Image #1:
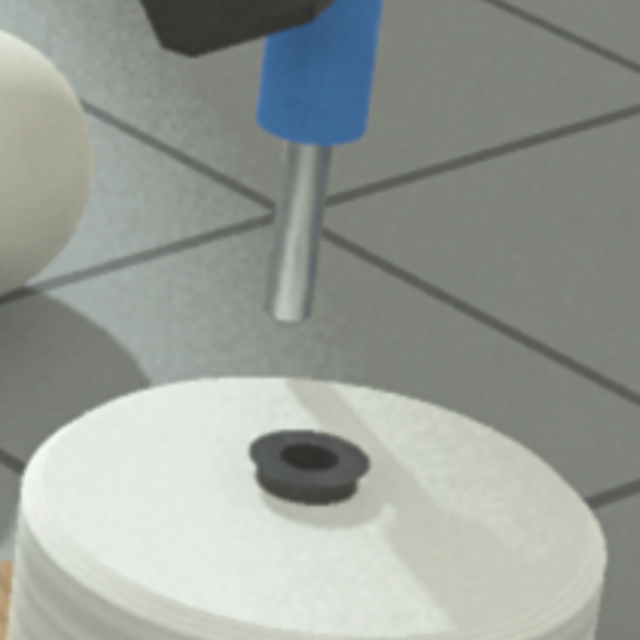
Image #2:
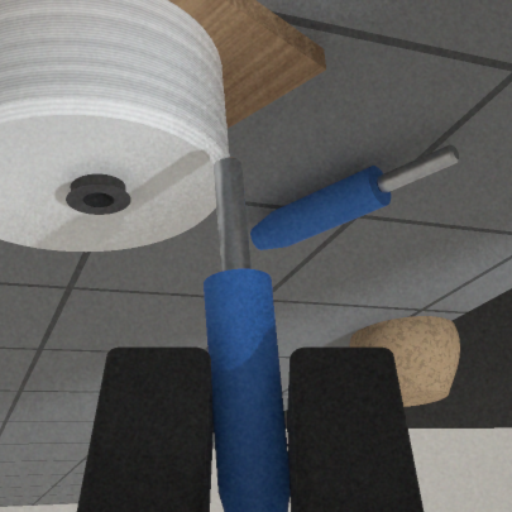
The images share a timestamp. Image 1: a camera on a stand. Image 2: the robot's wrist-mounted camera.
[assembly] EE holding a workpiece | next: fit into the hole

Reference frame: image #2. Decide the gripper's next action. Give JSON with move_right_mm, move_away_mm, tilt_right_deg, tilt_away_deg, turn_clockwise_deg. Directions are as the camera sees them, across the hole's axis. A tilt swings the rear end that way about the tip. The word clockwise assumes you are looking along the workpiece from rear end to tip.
{"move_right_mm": -19.0, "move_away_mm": 12.6, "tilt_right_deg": 0, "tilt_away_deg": 0, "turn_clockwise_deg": 0}

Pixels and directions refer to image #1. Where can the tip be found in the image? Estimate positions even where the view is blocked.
(286, 317)

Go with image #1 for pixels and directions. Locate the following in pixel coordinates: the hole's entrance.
(309, 457)

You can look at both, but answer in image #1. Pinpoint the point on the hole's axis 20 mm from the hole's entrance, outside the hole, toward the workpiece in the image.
(337, 233)

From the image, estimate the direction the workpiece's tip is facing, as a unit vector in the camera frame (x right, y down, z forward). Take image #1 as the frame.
[-0.05, 0.90, 0.43]

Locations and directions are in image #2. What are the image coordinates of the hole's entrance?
(98, 199)

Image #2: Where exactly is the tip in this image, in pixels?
(227, 161)

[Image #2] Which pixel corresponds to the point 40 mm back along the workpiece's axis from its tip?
(251, 444)

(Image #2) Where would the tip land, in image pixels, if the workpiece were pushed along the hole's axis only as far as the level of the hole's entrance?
(226, 152)

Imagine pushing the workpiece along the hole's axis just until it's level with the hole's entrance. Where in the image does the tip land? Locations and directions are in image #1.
(285, 332)
